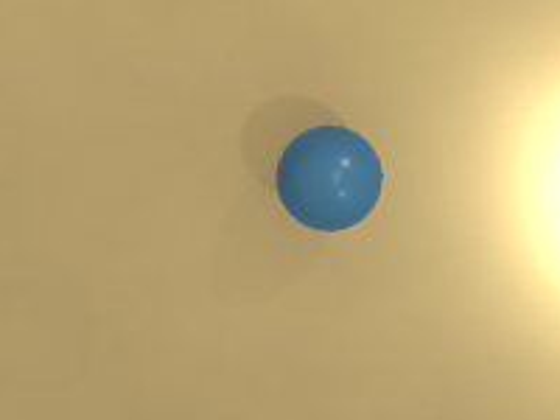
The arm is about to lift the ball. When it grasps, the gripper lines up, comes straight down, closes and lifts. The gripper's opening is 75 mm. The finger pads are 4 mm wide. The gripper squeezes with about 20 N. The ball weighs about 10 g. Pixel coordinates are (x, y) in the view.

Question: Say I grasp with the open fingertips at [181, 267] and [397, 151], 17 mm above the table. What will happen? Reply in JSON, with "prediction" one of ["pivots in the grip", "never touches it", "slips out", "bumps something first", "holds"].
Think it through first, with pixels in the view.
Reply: Way in: clear.
The fingers overlap it by 15 mm from their tips.
Width at the pads: 31 mm
Once gripped, the pads press on it about 10° from head-on.
Weight: about 10 g
Center of mass: [328, 178], 3 mm horizontally from the middle of where it's gripped
The pads can hold that.
Answer: {"prediction": "holds"}
